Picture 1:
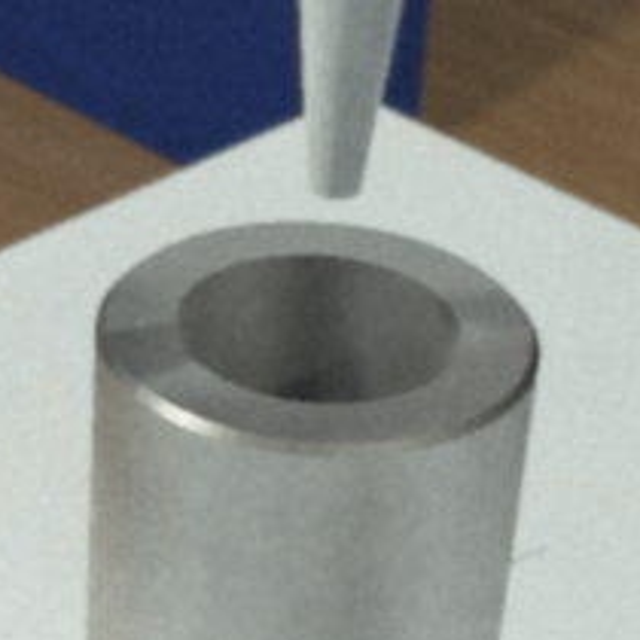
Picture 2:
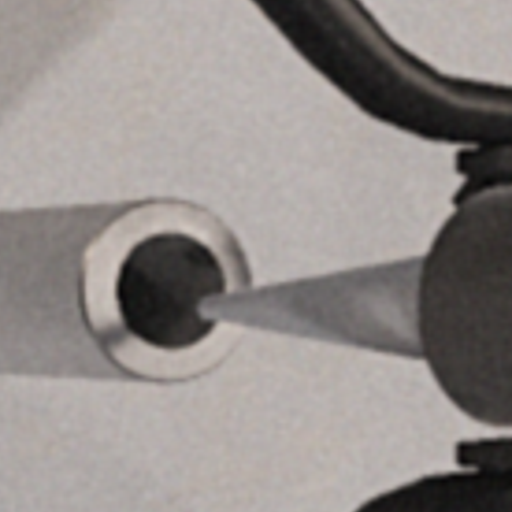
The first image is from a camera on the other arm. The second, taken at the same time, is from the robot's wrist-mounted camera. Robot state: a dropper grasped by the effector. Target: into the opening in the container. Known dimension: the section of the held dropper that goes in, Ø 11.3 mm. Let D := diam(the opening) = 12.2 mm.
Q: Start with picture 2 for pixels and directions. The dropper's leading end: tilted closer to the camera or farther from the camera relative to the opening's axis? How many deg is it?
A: 0 deg
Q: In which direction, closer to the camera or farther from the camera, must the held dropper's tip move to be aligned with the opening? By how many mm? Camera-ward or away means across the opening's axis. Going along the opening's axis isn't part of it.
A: 0.3 mm closer
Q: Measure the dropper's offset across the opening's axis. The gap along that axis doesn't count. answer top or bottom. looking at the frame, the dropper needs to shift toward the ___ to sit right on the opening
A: top
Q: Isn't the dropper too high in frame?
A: No
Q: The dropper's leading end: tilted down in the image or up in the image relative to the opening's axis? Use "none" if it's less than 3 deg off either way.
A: none
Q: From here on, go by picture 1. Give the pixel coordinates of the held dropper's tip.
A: (334, 186)
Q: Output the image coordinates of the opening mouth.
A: (318, 326)
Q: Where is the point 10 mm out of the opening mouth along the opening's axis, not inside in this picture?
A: (337, 109)
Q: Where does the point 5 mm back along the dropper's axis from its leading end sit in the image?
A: (344, 75)
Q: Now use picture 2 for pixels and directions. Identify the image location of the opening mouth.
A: (172, 290)
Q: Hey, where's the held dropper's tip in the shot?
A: (208, 307)
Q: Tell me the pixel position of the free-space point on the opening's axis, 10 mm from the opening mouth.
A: (230, 290)
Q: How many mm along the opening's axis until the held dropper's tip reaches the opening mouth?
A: 5.6 mm
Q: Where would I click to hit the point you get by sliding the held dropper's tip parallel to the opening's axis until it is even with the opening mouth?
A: (175, 307)
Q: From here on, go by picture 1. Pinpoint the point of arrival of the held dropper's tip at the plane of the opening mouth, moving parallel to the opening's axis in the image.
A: (324, 305)
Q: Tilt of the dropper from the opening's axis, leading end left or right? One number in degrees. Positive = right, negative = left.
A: 0
